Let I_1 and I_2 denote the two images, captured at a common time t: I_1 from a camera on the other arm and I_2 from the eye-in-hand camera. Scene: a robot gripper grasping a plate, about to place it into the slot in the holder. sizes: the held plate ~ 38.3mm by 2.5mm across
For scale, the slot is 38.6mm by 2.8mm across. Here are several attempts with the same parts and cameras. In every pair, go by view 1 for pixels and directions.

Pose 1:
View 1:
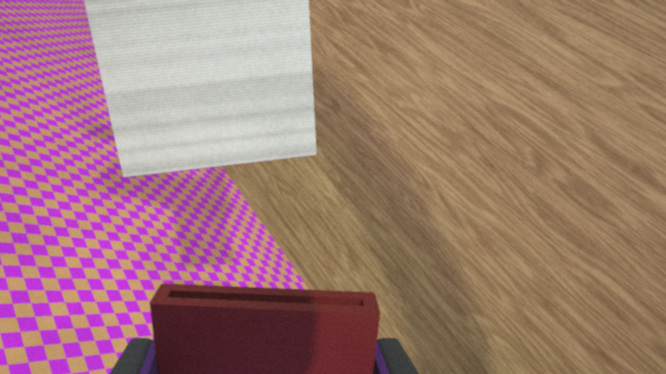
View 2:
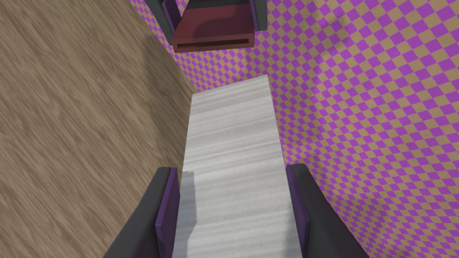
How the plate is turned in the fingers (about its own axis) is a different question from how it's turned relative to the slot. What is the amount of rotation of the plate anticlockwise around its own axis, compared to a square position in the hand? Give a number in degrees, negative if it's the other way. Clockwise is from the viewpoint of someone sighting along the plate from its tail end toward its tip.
+17
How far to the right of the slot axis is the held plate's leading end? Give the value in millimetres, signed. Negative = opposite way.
-8
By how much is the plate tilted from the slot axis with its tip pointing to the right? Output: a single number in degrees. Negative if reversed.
+5
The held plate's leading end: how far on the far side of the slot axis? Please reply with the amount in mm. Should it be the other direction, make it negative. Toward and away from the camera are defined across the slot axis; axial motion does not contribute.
+12
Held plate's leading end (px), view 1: (220, 165)
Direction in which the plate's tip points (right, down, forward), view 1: [0.09, 0.91, 0.40]

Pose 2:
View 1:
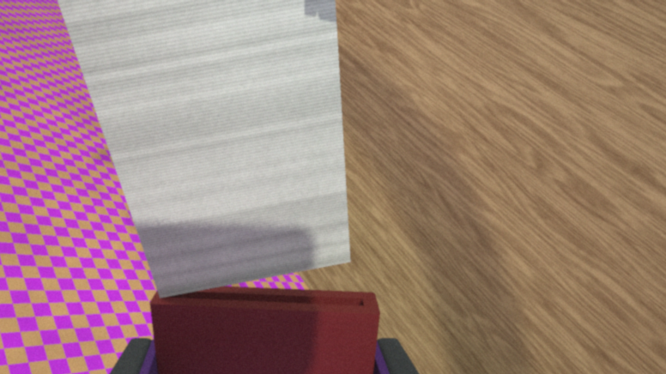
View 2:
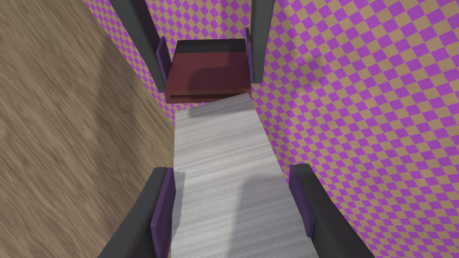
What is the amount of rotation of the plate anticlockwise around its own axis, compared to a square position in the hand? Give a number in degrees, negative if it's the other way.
+12
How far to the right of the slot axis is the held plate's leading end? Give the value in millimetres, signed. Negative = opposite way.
-2
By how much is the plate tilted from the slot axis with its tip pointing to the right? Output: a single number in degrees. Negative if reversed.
+9
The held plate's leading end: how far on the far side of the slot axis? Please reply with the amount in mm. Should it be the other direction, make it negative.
+3
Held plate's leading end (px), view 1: (255, 276)
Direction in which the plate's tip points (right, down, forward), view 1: [0.15, 0.83, 0.53]

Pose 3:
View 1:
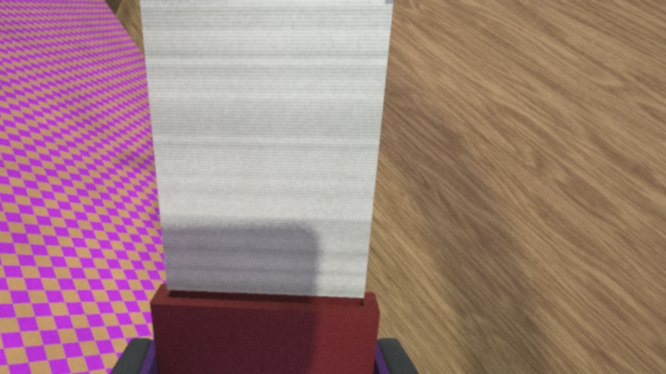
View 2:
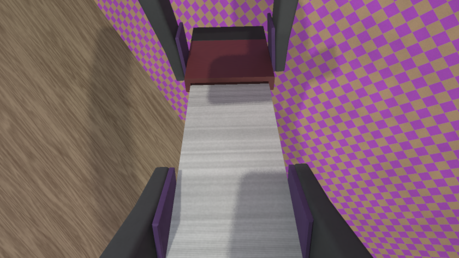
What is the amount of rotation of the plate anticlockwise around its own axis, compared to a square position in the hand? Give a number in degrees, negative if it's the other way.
0
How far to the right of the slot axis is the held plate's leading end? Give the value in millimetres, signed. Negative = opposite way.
0
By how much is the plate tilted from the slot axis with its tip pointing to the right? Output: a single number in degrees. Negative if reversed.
0
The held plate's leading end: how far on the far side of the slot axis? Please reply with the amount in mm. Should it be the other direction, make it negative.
0
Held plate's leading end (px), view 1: (264, 291)
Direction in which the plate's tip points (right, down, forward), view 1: [0.00, 0.92, 0.40]

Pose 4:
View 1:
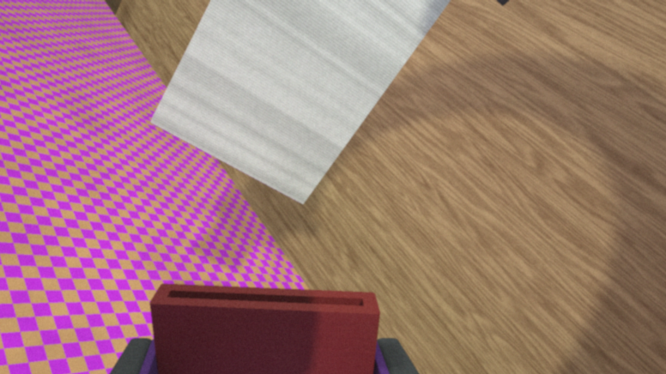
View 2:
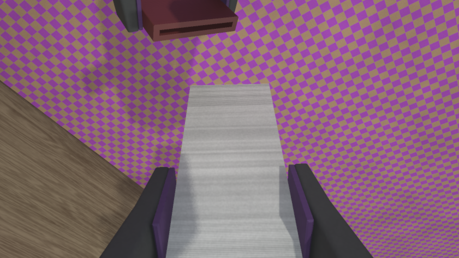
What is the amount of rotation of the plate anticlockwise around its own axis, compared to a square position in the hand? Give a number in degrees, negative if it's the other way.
0
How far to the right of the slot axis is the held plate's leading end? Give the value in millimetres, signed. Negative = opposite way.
-6
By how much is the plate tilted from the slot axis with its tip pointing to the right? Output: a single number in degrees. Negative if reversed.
-32
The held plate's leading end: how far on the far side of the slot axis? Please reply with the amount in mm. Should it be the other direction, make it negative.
+22
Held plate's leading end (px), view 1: (231, 164)
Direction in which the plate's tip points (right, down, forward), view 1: [-0.53, 0.74, 0.42]

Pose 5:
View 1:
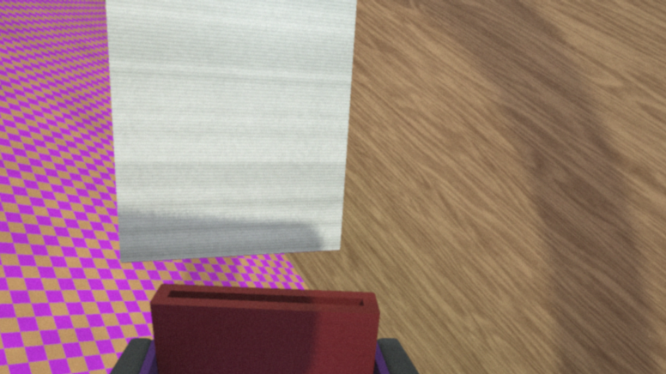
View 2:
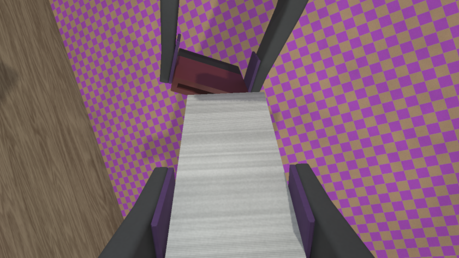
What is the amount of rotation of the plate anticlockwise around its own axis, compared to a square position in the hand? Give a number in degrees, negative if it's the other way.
0
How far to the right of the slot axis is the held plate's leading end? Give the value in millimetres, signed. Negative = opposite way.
-5
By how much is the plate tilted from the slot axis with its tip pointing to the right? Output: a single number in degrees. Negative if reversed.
-2
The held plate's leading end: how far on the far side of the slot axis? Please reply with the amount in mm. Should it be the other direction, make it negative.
-7
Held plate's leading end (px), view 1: (236, 254)
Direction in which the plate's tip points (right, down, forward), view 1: [-0.02, 0.97, 0.25]

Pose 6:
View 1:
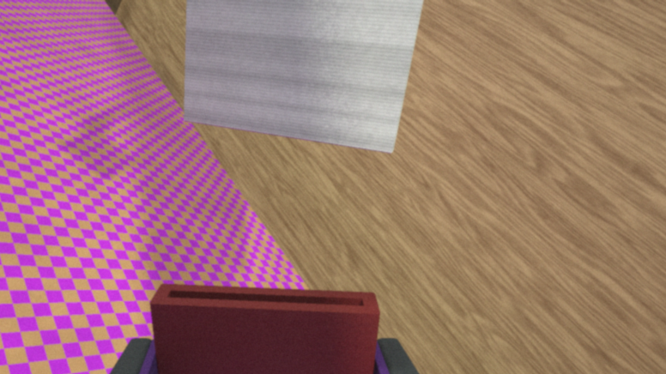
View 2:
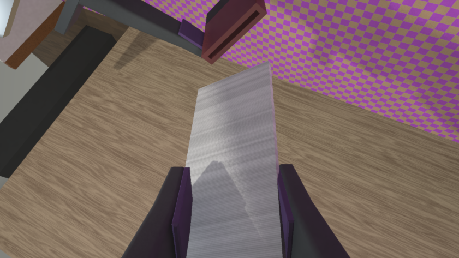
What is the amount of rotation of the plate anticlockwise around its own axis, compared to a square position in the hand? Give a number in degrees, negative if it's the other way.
+30
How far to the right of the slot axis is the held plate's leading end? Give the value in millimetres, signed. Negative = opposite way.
+3
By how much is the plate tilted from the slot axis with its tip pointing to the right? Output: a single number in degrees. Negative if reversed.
-5
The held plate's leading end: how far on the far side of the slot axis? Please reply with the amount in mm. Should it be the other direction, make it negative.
+3
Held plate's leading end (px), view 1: (282, 135)
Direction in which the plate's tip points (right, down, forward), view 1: [-0.09, 0.92, 0.38]
